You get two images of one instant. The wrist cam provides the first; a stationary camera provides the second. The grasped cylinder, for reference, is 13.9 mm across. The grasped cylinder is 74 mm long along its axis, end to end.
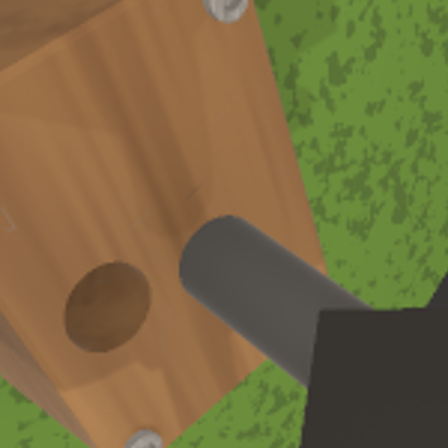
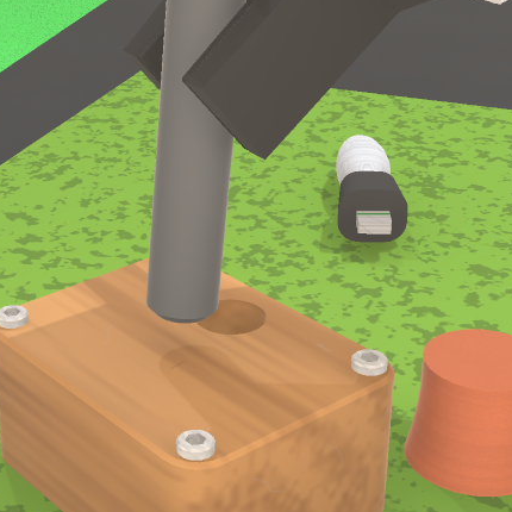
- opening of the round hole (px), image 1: (109, 308)
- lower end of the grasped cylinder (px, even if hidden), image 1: (213, 254)
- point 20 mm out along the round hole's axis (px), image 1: (197, 366)
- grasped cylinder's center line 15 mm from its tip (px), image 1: (275, 300)
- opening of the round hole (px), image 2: (230, 316)
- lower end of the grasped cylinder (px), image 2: (181, 311)
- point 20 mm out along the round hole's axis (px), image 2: (231, 227)
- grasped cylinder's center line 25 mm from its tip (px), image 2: (191, 189)
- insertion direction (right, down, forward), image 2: [0.04, 0.89, 0.45]
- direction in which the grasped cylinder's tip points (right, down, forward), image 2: [-0.04, 0.92, 0.40]
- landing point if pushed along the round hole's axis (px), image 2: (181, 346)
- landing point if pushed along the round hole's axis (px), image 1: (180, 235)
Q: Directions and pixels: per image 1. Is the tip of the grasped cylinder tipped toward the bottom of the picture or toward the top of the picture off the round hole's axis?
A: up
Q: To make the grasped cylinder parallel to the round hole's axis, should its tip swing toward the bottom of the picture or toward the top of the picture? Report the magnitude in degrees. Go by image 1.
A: down, 5 degrees
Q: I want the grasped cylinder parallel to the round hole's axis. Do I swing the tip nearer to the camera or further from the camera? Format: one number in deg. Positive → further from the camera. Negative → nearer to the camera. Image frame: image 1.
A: -3
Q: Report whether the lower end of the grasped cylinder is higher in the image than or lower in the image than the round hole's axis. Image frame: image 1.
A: higher
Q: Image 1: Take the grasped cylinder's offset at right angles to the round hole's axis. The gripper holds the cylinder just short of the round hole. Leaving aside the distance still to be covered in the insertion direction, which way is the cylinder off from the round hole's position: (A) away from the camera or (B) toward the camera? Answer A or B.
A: A
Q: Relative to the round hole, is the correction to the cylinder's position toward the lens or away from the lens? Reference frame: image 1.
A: Toward the lens
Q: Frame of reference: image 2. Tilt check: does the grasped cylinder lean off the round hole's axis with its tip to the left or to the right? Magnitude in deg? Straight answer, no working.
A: left, 5 degrees
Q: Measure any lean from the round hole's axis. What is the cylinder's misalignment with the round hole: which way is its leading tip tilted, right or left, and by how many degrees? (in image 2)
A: Left, 5 degrees
